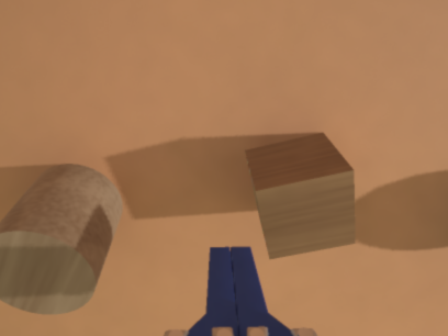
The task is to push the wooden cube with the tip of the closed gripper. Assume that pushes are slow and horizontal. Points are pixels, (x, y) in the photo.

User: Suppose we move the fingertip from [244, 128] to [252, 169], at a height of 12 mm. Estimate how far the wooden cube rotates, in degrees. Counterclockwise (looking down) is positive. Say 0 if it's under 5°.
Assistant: 22
